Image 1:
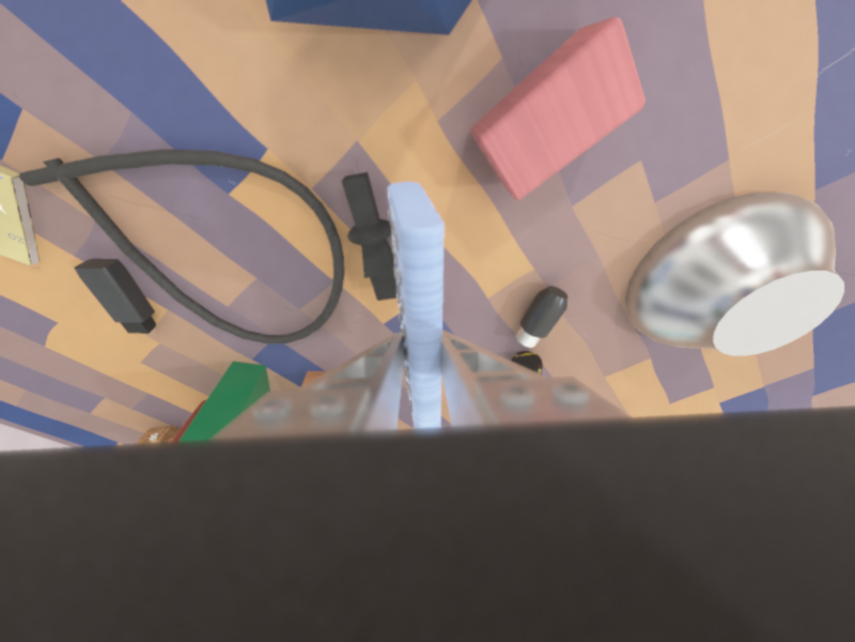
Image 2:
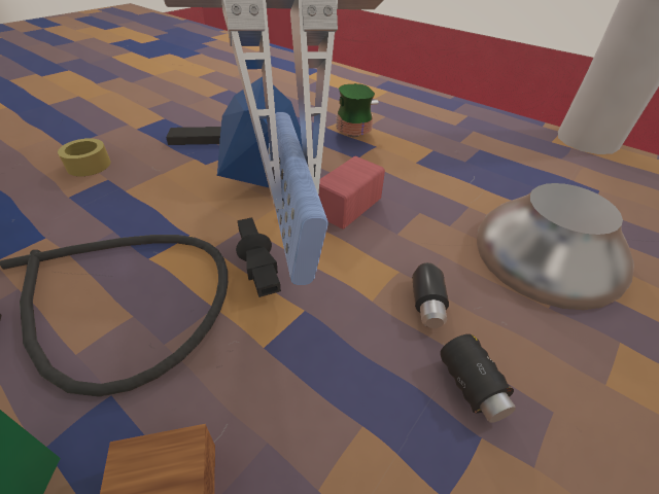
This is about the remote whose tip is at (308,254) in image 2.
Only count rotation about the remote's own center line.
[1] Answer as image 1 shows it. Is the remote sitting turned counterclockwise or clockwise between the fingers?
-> Counterclockwise
